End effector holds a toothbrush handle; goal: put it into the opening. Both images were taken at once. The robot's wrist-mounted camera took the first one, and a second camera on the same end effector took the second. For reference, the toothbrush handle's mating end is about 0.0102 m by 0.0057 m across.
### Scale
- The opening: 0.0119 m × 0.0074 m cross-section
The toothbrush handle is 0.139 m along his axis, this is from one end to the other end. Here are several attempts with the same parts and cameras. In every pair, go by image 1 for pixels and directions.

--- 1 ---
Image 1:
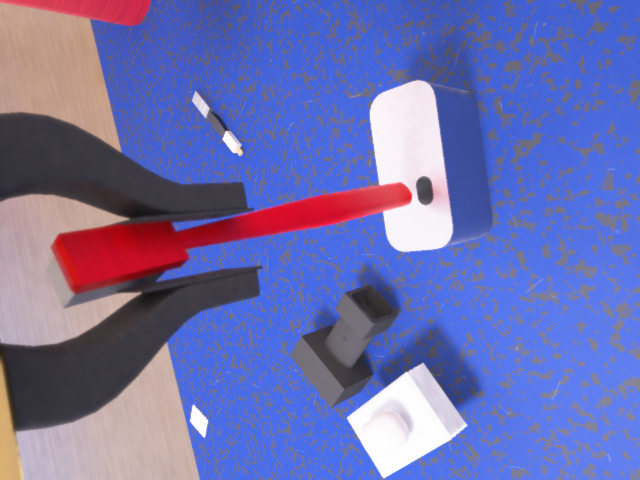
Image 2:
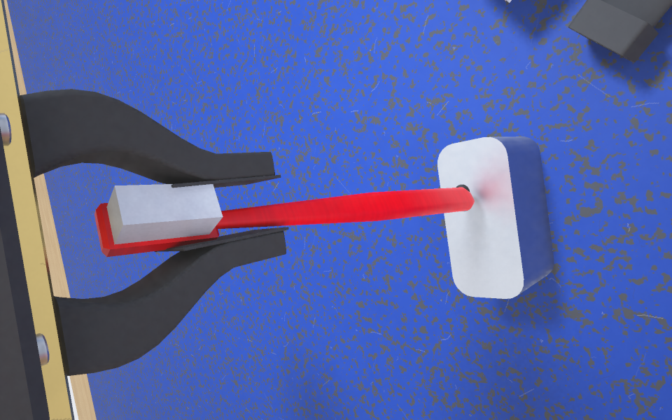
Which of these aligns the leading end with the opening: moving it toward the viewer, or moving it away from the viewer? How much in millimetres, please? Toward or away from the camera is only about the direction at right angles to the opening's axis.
5.4 mm toward
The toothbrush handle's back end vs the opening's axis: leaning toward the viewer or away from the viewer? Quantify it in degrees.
6° toward
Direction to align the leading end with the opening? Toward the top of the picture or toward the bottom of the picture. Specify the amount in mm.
0.3 mm up
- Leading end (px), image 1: (406, 192)
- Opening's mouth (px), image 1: (424, 190)
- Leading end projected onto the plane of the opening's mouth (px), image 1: (413, 192)
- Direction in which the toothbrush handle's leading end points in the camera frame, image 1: [0.60, -0.18, 0.78]

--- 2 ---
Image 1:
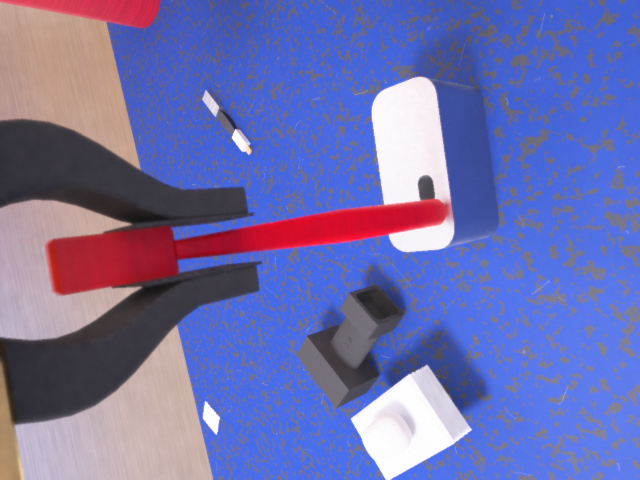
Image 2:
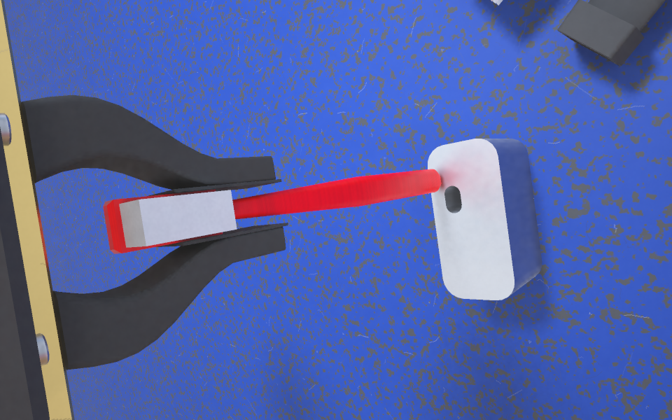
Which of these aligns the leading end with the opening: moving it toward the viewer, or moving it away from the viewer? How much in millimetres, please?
6.5 mm away
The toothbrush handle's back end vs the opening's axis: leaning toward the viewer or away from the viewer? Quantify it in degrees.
0°
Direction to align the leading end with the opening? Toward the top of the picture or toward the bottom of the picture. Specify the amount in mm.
9.1 mm up
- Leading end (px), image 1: (442, 211)
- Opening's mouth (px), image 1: (426, 189)
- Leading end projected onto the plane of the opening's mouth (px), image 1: (442, 211)
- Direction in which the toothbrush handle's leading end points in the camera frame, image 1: [0.72, -0.13, 0.68]
